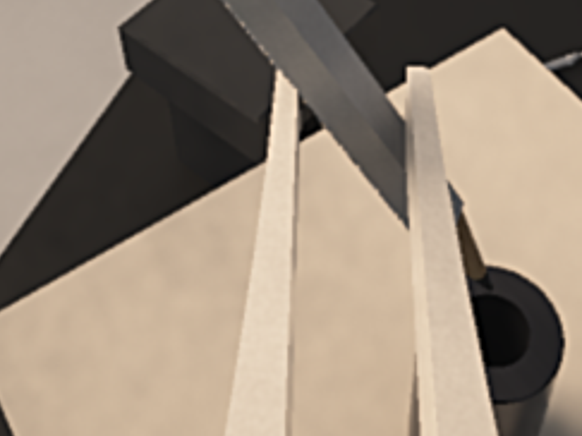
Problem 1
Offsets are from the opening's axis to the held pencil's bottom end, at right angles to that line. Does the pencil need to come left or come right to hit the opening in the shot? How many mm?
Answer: Right, 1.5 mm
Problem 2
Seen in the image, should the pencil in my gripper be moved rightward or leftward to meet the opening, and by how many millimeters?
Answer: Rightward, 1.5 mm
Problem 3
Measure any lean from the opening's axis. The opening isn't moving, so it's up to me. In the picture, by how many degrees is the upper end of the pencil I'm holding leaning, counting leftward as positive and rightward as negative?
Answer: 26°
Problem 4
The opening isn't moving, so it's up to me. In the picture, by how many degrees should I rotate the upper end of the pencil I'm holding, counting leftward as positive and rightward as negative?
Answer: -26°
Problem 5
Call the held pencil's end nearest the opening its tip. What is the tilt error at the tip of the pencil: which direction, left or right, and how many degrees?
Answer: Right, 26°
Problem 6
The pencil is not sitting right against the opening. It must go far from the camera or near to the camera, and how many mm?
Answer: Near to the camera, by 5.1 mm.
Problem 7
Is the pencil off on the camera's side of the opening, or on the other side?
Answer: the other side
